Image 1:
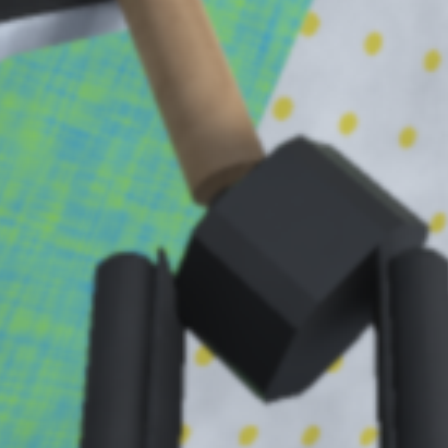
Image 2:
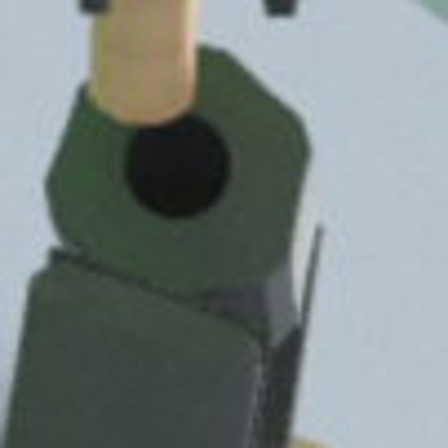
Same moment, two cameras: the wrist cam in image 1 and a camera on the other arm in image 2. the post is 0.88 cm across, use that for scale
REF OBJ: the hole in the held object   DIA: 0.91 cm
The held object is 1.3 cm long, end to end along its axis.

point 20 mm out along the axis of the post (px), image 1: (307, 374)
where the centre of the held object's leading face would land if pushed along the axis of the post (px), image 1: (232, 180)
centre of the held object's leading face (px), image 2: (177, 163)
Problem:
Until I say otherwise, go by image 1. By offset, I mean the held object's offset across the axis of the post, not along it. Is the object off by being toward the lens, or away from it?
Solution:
Toward the lens, 3.6 mm.
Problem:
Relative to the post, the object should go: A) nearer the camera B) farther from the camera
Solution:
B
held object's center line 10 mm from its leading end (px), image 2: (188, 217)
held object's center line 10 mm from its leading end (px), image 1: (324, 290)
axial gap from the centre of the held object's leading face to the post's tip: 5.0 mm
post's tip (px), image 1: (236, 195)
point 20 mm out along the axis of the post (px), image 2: (131, 291)
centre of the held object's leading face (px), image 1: (249, 223)
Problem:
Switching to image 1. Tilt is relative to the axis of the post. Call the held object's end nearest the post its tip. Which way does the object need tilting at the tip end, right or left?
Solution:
Right
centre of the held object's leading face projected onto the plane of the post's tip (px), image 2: (179, 113)
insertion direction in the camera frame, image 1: [-0.37, -0.80, 0.47]
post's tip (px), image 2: (140, 100)
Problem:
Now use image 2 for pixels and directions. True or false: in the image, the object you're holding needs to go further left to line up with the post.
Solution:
True
